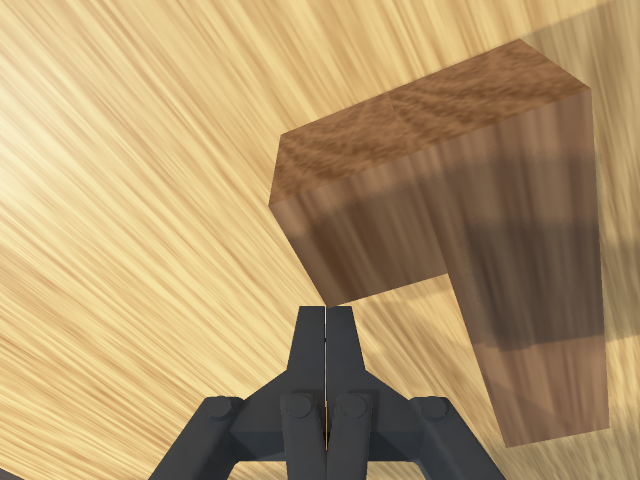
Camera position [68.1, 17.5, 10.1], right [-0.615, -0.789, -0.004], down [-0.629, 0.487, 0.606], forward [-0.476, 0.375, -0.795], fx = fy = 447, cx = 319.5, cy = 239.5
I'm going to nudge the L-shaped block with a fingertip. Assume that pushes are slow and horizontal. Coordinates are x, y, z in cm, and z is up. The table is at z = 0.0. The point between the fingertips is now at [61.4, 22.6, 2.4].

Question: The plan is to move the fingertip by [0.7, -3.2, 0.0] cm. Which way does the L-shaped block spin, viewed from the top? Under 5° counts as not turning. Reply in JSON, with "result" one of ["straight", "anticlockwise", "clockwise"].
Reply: {"result": "clockwise"}

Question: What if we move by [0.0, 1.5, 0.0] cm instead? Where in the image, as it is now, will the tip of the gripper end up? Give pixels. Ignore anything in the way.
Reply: [281, 344]
